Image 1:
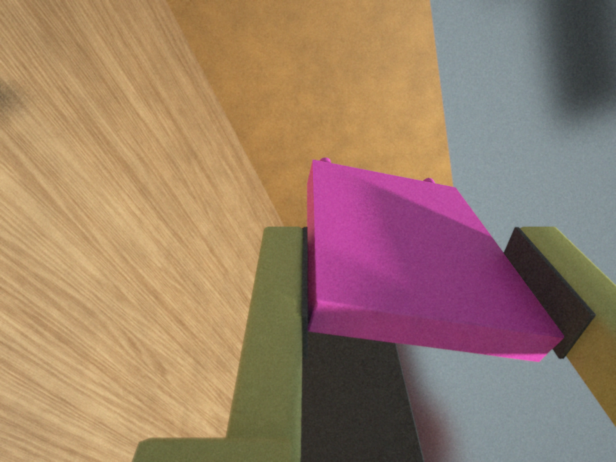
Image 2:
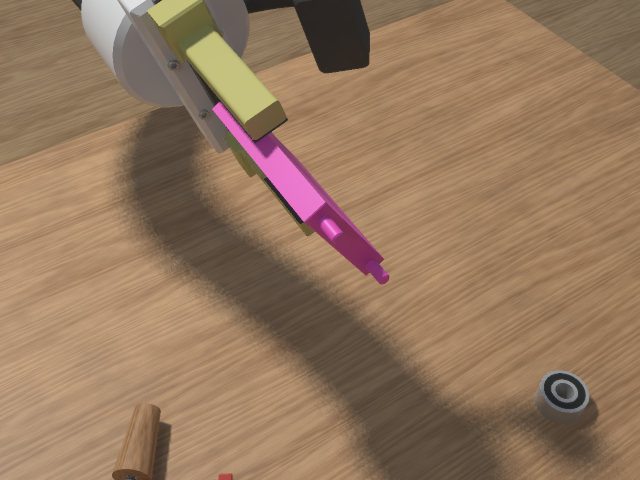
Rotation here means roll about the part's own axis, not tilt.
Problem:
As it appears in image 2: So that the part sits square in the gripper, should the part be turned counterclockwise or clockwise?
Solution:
clockwise

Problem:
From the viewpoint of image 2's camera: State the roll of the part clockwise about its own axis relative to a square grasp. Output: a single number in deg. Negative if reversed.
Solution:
-12

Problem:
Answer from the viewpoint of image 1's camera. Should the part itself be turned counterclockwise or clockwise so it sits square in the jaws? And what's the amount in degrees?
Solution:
counterclockwise, 12 deg

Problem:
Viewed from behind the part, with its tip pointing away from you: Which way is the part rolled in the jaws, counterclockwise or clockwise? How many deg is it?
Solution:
clockwise, 12 deg
